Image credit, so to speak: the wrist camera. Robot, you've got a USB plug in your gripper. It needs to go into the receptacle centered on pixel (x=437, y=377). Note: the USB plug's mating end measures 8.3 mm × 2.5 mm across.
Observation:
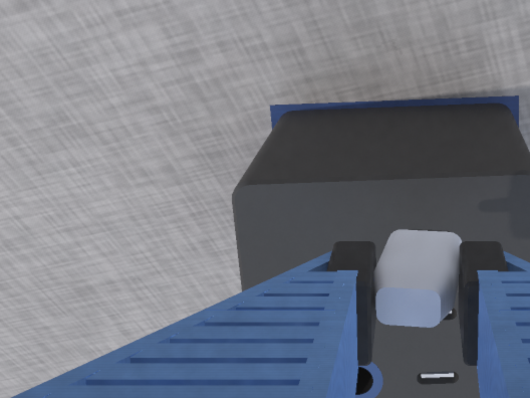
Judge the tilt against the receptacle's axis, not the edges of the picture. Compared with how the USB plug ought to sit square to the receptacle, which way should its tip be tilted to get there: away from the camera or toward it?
Toward it
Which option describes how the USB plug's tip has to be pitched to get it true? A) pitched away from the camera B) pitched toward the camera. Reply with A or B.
B
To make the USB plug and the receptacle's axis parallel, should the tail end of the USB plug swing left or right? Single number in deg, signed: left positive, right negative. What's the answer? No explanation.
-7.6
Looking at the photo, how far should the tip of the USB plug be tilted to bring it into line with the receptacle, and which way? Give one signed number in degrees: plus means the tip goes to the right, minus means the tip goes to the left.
-7.6°
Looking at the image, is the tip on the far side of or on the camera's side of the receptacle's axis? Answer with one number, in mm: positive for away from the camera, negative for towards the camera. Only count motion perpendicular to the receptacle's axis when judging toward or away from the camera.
-36.1
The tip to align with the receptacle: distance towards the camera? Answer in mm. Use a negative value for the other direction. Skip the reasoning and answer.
-36.1
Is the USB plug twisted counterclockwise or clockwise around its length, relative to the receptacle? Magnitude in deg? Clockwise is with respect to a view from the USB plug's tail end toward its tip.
2.2° clockwise
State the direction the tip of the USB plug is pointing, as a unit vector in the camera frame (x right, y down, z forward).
[0.13, -0.25, 0.96]
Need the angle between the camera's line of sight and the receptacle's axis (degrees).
33.5
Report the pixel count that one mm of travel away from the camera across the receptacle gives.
4.3
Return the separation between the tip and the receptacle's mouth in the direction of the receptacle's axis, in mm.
10.9
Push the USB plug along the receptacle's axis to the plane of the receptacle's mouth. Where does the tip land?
[429, 212]
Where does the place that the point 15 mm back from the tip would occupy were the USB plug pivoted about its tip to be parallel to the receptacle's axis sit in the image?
[432, 273]
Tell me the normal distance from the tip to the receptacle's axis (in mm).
36.1
